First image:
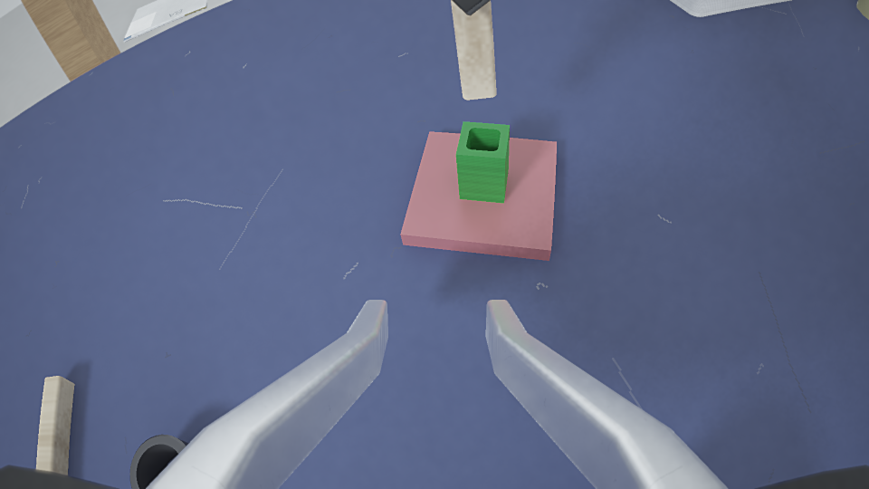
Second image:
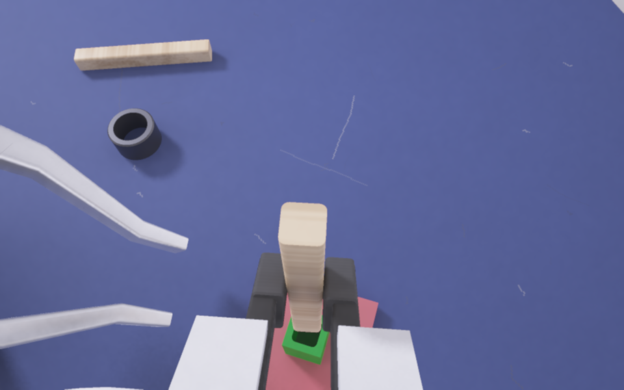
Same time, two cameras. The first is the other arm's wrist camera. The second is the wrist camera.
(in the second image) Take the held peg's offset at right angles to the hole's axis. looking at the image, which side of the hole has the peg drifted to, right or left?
right
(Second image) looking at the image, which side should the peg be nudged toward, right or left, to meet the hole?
left
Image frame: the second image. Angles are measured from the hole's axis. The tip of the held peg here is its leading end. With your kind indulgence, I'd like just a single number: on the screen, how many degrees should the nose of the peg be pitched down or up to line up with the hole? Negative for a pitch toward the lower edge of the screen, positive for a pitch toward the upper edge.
+2°
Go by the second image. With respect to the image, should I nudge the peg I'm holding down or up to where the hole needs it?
down
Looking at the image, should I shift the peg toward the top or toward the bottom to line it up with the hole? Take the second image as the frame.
Shift it toward the bottom of the image.
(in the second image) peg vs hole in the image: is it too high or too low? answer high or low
high
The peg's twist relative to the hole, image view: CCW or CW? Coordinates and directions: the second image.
CCW
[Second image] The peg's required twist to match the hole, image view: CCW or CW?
CW
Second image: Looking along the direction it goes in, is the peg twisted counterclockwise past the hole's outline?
Yes.
